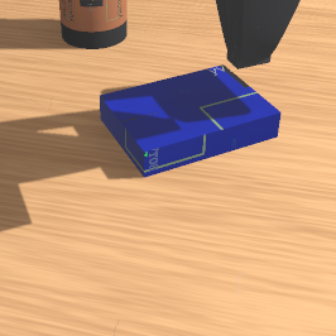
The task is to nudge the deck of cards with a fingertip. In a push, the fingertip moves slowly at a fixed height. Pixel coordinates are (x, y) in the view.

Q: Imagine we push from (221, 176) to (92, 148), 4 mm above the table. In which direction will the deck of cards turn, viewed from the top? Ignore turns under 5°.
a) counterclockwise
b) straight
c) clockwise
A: c
